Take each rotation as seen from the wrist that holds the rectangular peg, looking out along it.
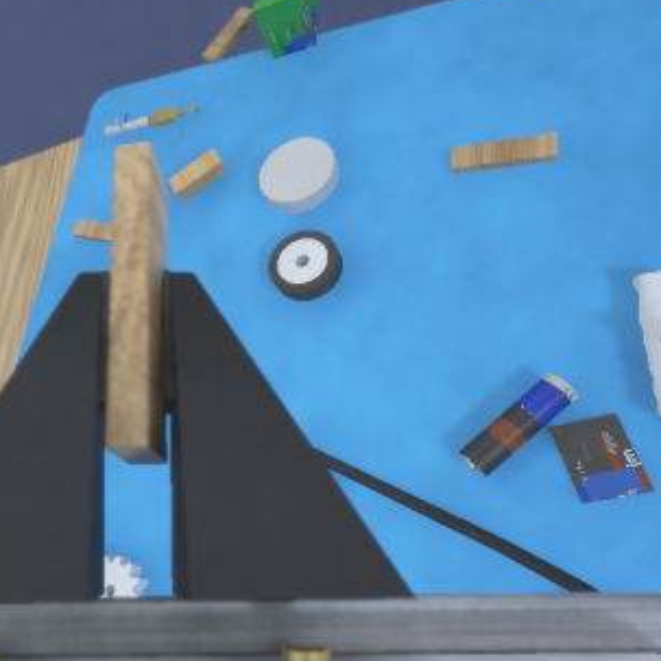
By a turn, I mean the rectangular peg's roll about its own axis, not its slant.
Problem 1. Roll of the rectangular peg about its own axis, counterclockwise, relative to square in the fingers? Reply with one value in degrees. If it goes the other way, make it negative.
14
